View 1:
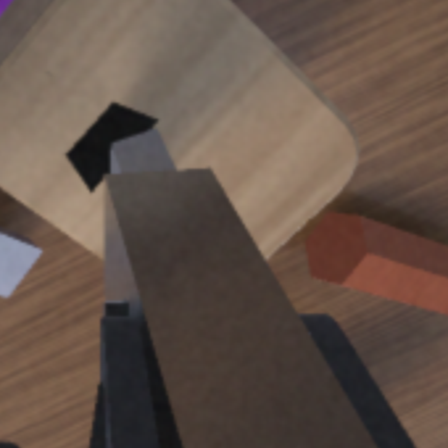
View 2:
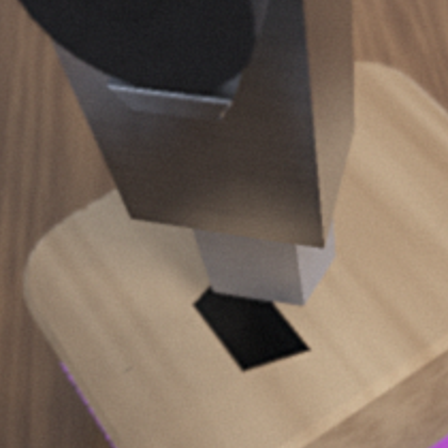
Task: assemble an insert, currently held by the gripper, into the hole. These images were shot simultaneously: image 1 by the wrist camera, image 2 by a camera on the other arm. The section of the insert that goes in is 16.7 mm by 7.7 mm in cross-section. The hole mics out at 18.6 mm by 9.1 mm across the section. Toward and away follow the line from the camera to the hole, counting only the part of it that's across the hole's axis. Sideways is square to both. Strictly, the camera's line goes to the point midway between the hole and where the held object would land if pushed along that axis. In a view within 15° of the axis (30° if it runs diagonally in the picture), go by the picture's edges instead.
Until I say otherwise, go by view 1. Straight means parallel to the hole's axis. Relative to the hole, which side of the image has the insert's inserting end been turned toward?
Right
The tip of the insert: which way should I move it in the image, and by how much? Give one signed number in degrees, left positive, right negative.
2°
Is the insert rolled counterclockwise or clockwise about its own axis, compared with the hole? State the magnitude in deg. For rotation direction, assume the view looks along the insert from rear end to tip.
43 degrees counterclockwise
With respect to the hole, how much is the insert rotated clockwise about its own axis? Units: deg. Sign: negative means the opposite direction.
-43
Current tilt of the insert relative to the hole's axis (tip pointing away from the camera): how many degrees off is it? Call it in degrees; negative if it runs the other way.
-1
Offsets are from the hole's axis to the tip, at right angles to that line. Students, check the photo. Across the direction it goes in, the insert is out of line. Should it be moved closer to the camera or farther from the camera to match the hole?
Closer
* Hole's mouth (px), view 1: (106, 143)
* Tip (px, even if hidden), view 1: (132, 172)
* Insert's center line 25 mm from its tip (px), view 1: (160, 249)
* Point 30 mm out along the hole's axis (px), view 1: (140, 222)
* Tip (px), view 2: (266, 274)
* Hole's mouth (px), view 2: (245, 319)
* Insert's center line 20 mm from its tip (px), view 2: (244, 176)
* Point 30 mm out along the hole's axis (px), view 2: (198, 172)
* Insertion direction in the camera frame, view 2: [0.10, 0.42, 0.90]
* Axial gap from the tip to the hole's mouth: 6.5 mm
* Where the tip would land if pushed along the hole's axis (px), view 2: (272, 301)
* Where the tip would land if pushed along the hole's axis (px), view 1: (125, 157)
